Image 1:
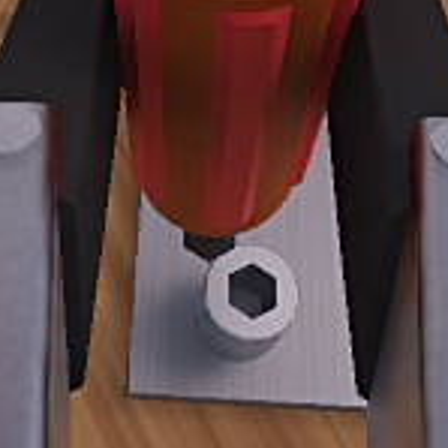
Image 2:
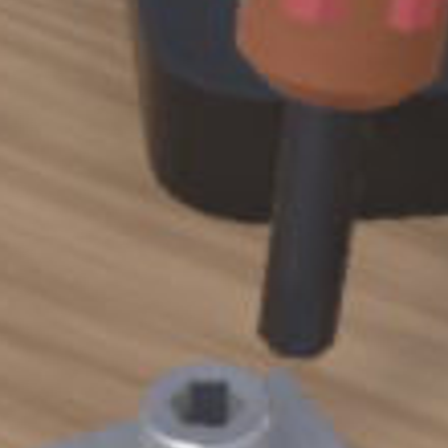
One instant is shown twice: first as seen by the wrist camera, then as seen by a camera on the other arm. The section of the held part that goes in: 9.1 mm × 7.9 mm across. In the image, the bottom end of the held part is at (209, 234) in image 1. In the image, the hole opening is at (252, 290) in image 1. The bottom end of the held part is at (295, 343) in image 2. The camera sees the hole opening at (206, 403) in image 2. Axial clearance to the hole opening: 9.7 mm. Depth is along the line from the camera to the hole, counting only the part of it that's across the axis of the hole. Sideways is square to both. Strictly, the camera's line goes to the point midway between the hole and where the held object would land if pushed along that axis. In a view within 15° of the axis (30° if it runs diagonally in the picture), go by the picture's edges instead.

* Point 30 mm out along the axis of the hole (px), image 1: (298, 221)
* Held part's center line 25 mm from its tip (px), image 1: (214, 181)
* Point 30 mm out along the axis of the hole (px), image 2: (203, 195)
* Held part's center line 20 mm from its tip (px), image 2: (318, 186)
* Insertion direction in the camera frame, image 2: [-0.03, 0.69, 0.72]
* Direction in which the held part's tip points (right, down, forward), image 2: [-0.13, 0.79, 0.61]
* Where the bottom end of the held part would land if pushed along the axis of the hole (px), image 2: (293, 405)
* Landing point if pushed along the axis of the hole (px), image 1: (198, 255)
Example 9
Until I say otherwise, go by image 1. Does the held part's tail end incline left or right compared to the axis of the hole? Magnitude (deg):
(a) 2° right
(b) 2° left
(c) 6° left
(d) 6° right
c
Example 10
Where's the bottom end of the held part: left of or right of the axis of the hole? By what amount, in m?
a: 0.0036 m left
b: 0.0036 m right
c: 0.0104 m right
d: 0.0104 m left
d
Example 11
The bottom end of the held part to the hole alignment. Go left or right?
Right
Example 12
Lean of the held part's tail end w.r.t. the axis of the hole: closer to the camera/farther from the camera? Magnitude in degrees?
9° closer
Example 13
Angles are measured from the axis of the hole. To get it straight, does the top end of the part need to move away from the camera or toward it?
Away
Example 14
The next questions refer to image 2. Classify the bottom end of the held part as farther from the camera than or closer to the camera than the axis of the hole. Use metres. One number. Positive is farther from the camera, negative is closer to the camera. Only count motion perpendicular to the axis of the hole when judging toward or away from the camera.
-0.0002
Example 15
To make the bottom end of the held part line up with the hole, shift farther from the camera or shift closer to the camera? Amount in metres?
0.0002 m farther
